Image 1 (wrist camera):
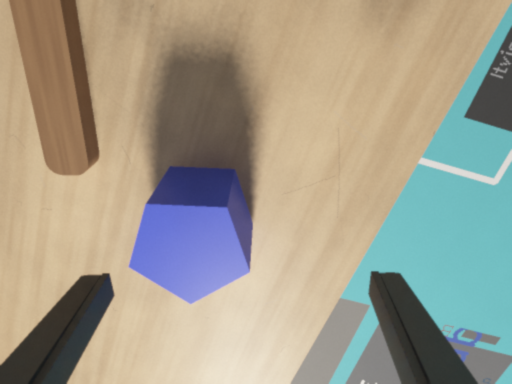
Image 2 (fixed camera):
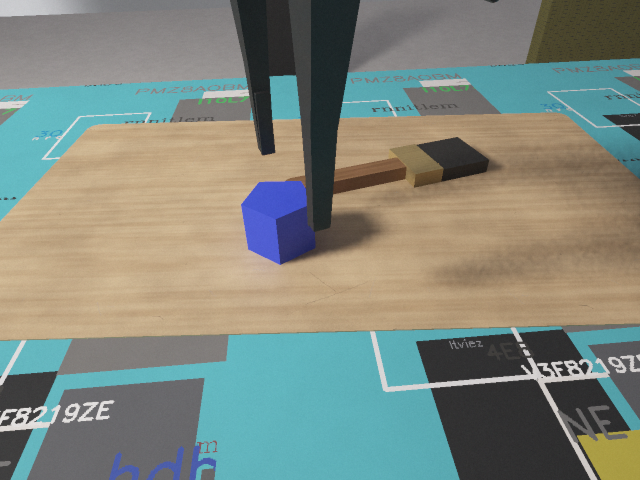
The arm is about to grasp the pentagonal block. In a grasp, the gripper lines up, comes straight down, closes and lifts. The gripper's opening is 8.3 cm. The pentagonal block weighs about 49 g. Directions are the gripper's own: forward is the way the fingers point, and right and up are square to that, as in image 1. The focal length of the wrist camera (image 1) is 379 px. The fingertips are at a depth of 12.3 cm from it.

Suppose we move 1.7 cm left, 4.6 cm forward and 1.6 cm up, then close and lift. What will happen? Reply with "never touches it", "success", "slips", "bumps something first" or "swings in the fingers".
success

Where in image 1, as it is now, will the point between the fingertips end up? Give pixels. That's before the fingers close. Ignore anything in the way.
(204, 181)

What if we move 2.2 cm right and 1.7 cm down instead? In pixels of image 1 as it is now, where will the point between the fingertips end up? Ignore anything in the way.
(307, 322)

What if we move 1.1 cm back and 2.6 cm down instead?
(241, 367)

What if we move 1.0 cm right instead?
(270, 282)

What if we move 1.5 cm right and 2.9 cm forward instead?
(282, 235)

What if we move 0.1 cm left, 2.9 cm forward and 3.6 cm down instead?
(244, 307)

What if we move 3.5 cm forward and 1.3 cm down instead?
(246, 254)
